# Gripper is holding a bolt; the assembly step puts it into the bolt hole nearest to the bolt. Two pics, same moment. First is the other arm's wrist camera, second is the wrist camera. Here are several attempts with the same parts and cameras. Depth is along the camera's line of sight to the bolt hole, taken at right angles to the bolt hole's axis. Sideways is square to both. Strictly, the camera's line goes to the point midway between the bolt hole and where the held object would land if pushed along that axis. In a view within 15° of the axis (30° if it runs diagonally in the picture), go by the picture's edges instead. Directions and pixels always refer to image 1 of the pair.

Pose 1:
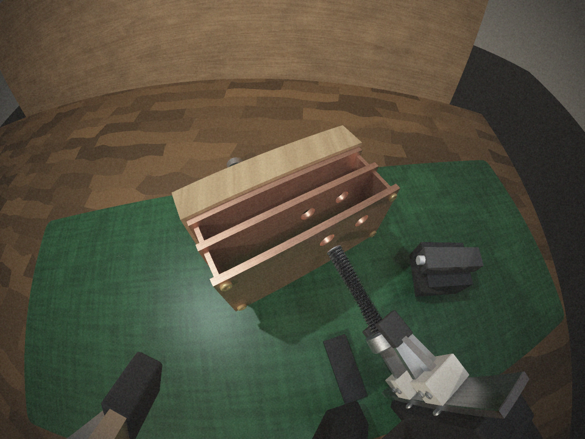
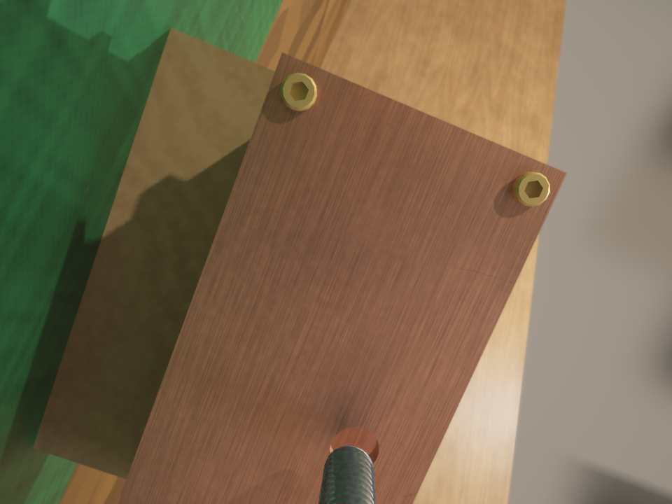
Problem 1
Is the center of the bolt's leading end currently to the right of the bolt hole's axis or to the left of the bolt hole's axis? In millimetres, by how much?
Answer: 0 mm

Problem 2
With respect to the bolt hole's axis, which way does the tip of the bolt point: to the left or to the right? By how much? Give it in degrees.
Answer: right, 5.9°

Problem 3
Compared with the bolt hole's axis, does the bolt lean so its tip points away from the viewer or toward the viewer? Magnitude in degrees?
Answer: toward, 4.5°

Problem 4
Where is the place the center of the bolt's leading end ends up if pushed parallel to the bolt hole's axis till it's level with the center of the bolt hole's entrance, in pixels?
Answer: [327, 240]

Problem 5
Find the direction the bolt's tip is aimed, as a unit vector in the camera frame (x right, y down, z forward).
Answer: [-0.45, -0.81, 0.38]

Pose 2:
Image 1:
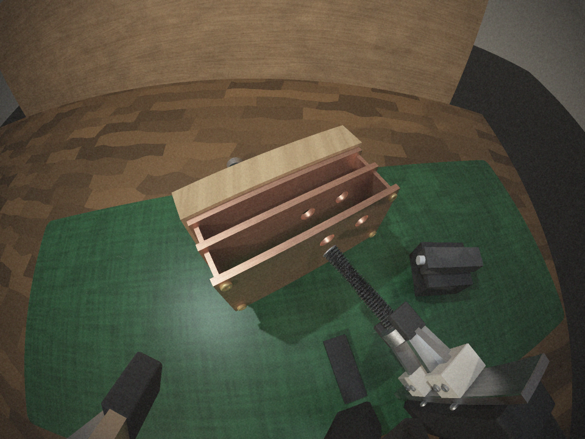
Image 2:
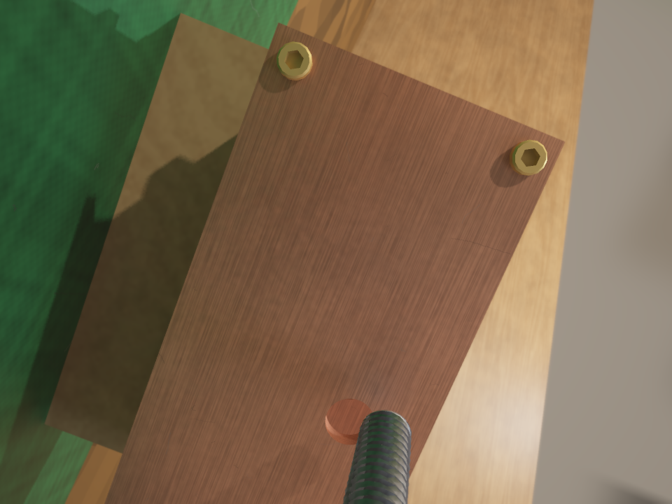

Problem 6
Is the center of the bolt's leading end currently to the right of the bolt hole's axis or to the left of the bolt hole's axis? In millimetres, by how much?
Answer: left, 2 mm

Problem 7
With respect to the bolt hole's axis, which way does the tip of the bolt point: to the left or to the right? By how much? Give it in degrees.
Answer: left, 5.4°

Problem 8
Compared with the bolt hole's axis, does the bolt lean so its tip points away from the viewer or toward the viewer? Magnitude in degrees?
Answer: toward, 9.1°

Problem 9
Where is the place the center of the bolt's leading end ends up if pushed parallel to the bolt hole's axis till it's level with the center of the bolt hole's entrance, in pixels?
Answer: [321, 239]

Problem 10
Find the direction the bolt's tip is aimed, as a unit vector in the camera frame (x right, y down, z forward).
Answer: [-0.62, -0.71, 0.32]
